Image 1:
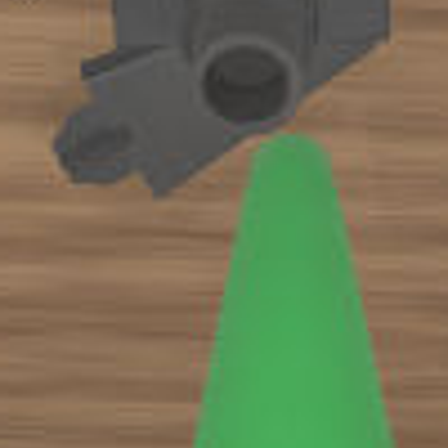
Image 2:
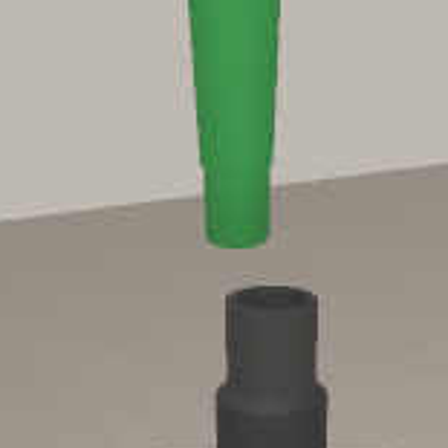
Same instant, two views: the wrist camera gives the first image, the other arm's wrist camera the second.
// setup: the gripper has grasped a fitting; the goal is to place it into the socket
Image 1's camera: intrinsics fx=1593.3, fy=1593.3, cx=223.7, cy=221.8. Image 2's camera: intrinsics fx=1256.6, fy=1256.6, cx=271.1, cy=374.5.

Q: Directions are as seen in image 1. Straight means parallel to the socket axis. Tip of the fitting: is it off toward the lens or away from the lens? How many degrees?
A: Away from the lens, 8.0°

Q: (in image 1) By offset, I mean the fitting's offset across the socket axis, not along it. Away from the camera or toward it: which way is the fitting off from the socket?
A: away

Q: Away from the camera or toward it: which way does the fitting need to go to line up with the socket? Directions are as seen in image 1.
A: toward

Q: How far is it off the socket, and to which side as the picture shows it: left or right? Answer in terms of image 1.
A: 5 mm to the right
